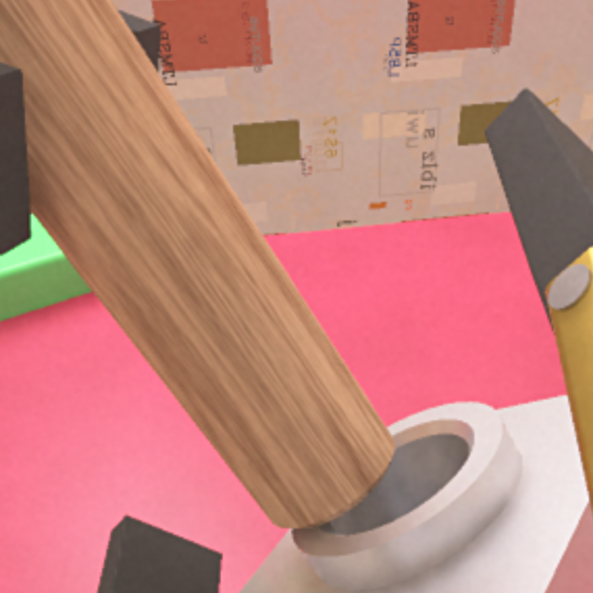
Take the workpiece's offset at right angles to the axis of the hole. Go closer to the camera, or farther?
Closer.
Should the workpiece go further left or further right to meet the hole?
right
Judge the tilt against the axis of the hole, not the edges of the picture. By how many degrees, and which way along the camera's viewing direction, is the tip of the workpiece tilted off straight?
1.8° away from the camera
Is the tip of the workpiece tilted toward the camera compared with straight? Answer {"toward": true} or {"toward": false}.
{"toward": false}
